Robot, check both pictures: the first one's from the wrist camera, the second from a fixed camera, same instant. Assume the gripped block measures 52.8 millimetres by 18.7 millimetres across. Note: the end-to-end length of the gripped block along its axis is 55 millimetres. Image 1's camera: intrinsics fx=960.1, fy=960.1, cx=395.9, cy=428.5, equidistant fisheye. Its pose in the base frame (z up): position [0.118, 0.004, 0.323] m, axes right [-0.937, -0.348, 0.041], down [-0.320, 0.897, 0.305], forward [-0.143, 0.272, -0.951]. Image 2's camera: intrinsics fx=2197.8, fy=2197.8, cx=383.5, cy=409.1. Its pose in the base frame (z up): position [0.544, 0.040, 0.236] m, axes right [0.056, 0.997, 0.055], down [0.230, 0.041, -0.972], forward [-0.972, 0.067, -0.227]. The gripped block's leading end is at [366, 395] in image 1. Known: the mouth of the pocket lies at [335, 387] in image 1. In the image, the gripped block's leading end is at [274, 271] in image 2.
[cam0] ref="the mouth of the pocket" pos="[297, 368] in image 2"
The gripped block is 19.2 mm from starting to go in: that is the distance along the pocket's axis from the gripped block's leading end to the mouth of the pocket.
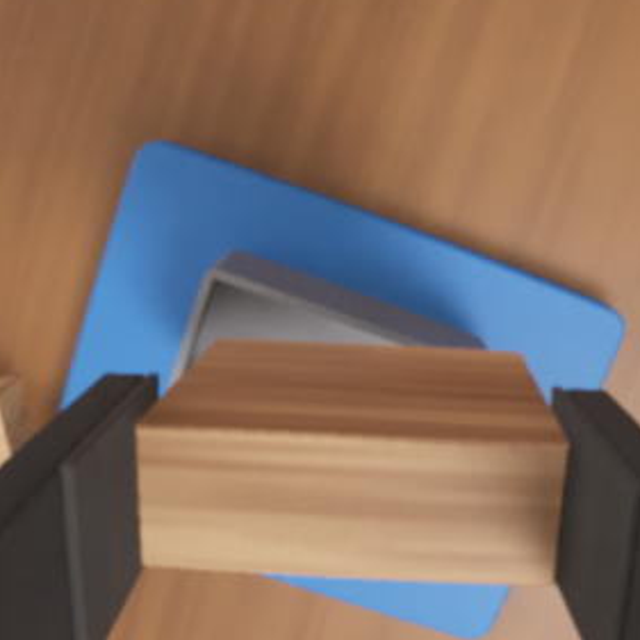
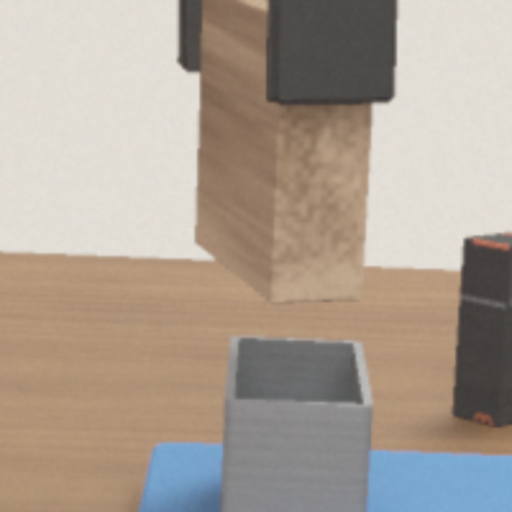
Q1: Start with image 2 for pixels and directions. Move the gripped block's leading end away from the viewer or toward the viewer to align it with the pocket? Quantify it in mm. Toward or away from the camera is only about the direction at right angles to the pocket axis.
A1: toward, 4 mm
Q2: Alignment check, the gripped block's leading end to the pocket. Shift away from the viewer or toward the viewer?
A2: toward
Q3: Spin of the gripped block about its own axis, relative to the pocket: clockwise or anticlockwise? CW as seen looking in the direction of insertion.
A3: anticlockwise
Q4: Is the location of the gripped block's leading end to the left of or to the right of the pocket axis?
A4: left
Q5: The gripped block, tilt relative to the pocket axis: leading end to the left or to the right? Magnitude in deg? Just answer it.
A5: 0°
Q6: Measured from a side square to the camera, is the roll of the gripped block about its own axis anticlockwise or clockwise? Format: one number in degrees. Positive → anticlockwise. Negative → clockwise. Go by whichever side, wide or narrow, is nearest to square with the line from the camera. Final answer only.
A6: +19
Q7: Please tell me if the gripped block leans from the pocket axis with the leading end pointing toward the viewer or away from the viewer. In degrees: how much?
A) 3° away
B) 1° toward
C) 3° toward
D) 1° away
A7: A
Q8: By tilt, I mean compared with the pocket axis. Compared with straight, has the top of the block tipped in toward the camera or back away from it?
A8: It has tipped 3 degrees in toward the camera.
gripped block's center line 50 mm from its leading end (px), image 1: [349, 495]
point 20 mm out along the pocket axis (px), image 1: [332, 417]
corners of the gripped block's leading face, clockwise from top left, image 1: [221, 340], [517, 353], [509, 451], [221, 437]
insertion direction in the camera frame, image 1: [-0.04, -0.31, 0.95]
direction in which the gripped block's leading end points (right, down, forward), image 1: [0.01, -0.28, 0.96]
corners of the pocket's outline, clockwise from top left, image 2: [238, 337], [353, 342], [363, 404], [233, 398]
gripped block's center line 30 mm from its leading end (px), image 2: [281, 125]
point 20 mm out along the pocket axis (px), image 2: [302, 272]
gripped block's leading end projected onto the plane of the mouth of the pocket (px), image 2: [270, 363]
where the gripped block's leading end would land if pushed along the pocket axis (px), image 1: [365, 369]
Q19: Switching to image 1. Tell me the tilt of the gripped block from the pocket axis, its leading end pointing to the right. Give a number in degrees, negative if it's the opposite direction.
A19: +3
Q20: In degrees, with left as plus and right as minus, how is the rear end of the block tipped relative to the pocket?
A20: +3°
